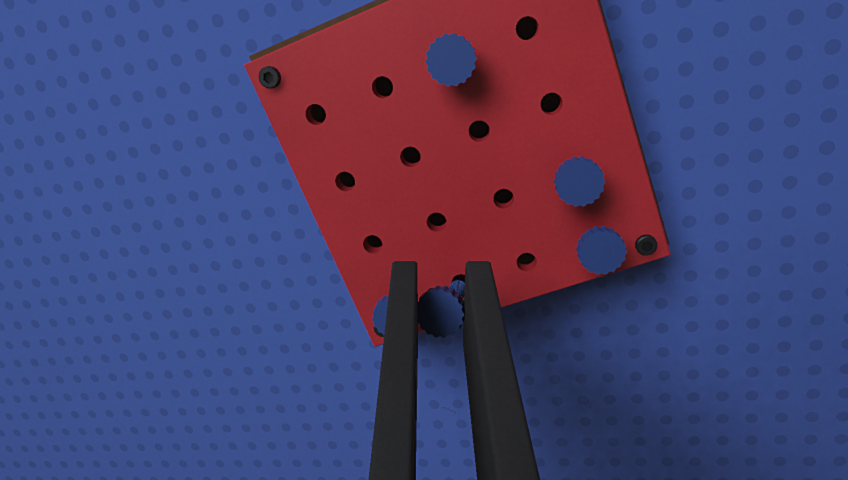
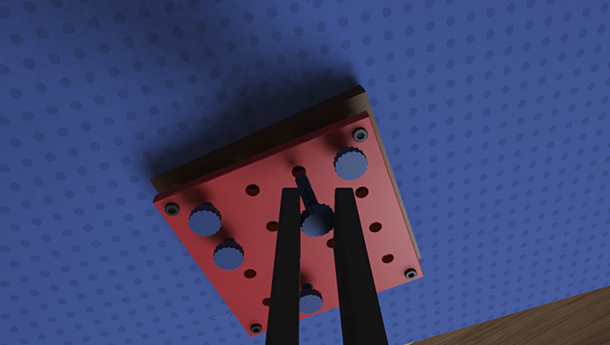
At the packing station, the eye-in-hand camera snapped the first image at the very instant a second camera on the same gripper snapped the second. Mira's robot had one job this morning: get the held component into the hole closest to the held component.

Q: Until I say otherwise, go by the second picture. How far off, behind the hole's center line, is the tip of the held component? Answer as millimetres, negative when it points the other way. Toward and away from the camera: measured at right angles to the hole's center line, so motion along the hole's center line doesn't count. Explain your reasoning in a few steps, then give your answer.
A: The second picture: leading end at [301, 178], hole at [298, 172]
The first picture: leading end at [458, 288], hole at [461, 283]
Let g be the gap along the axis, d the offset away from the second picture's camera, and s the offset to the right in the second picture
s ≈ 0.4 mm
In the second picture it looks 2.6 mm out along the axis: 0.51 g + 0.86 d = 2.6
In the first picture it looks 1.5 mm out along the axis: 0.4 g - 0.9 d + 0.19 s = 1.5
Solving: g = 4.4 mm, d = 0.4 mm
Final answer: 0.4
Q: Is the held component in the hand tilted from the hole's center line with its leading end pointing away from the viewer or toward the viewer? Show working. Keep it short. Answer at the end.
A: If it were straight, the held component would be seen about 31° from end-on
It's seen about 42° from end-on
Its tail end leans 42 - 31 = 11° away from the viewer, so its leading end points toward the viewer
Final answer: Toward
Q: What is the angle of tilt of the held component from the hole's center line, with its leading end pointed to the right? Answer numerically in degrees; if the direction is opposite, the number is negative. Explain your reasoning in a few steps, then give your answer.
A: Leading end at [301, 178]
20 mm back along its center line: [315, 215]
If it were straight, that would be at [306, 209]
The difference has a component of 8.0 px to the right
At about 2.99 px/mm, that's 8.0 / 2.99 = 2.7 mm
Its tail end leans asin(2.7 / 20) = 8° that way, so its leading end points to the left
Final answer: -8
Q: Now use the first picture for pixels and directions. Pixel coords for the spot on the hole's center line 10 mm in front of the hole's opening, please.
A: [459, 298]
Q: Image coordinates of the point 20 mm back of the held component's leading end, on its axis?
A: [442, 308]
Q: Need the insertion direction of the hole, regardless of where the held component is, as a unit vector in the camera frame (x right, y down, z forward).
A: [0.10, -0.33, 0.94]
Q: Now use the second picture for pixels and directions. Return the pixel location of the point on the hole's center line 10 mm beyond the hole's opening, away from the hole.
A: [301, 185]
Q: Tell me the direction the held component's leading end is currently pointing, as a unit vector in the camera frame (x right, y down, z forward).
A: [-0.25, -0.61, 0.75]
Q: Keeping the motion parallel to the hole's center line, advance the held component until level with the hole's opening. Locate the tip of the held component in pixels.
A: [300, 172]
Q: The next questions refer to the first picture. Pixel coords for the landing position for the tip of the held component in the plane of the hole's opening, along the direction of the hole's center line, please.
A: [459, 282]
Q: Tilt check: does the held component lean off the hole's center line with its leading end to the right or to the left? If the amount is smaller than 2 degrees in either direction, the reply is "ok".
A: Right
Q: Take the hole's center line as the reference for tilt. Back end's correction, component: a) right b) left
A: a
